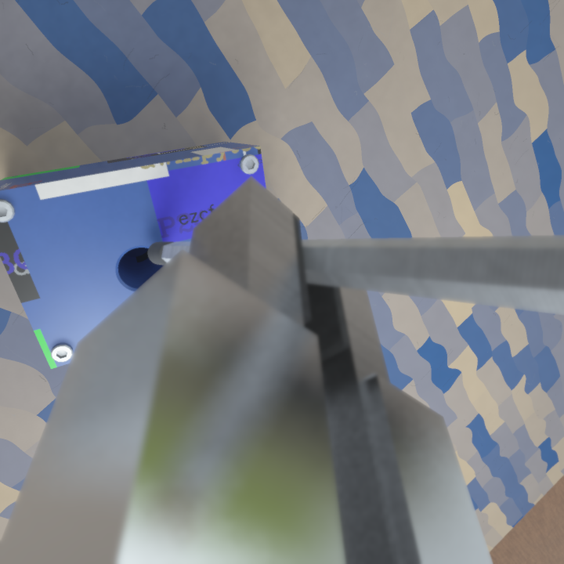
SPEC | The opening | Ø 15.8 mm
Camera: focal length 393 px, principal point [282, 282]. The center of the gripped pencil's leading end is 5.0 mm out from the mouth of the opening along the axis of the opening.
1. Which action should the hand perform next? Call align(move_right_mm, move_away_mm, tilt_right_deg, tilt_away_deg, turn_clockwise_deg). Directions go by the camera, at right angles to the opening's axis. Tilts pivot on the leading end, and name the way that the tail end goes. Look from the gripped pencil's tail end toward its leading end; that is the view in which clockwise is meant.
align(-7.1, 5.5, -16, 11, 0)
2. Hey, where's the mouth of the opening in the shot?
[141, 269]
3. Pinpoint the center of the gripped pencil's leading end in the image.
[158, 253]
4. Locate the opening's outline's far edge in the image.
[149, 288]
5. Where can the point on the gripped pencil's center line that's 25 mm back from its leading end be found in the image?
[185, 254]
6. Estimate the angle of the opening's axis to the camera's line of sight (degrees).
19°
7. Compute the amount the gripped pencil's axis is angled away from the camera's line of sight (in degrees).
18°
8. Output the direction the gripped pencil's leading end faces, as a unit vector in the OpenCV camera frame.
[-0.58, -0.08, 0.81]
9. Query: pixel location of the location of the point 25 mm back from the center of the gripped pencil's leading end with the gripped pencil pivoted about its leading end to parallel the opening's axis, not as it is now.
[169, 276]
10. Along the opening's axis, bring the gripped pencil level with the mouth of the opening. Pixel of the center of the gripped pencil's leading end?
[156, 249]
